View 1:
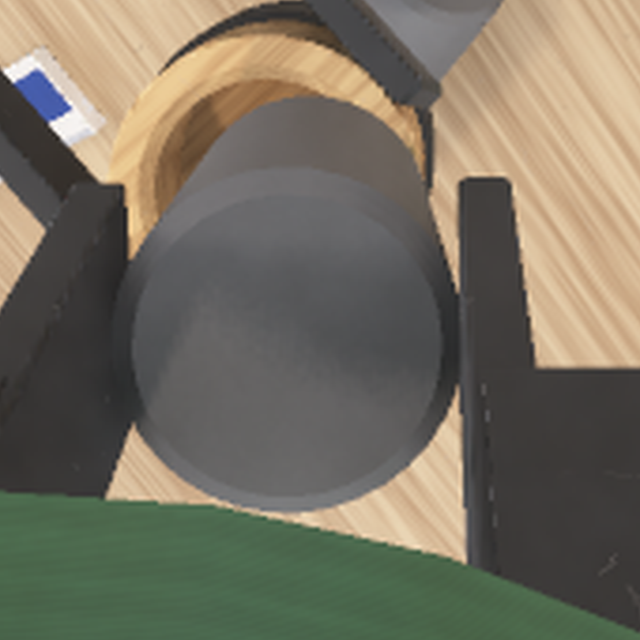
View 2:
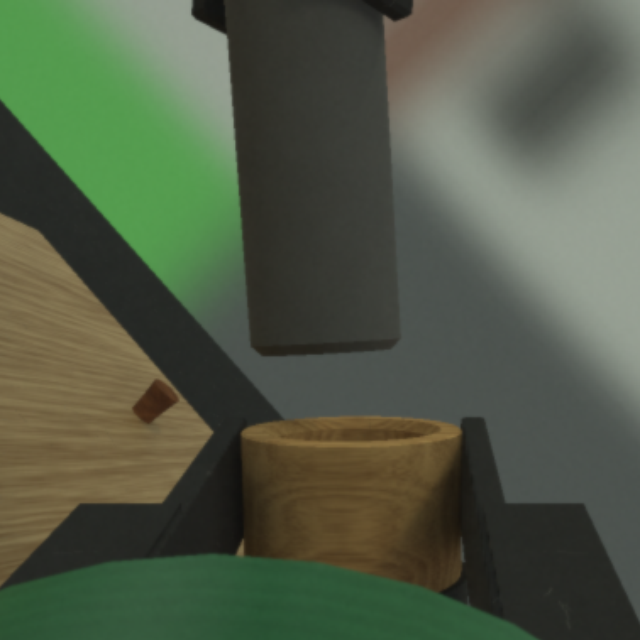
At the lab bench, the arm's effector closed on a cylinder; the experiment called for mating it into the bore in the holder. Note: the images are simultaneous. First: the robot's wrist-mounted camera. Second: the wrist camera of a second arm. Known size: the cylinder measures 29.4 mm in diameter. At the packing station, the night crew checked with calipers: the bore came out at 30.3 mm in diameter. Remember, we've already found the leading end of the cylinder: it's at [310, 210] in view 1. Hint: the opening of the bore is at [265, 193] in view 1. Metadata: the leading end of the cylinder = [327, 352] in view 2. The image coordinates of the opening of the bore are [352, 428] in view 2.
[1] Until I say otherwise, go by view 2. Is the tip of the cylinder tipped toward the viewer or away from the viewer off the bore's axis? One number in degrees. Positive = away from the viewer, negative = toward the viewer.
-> -0.7
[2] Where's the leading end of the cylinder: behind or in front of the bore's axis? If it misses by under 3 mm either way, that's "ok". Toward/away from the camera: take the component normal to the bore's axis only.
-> Behind
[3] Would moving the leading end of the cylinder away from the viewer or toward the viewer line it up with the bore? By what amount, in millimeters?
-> Toward, 5 mm
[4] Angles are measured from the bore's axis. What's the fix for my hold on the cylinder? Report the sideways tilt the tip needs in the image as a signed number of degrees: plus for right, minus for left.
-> -3.0°
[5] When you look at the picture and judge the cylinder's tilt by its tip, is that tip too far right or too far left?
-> The tip is too far right.
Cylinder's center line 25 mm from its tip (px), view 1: [305, 242]
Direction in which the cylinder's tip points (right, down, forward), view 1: [-0.06, -0.11, 0.99]
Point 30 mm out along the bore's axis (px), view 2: [351, 271]
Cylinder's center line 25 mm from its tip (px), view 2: [318, 223]
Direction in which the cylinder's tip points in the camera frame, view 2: [0.05, 0.99, 0.11]
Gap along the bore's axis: 15 mm
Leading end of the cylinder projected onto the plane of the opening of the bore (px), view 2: [328, 425]
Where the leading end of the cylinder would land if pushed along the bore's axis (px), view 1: [317, 191]
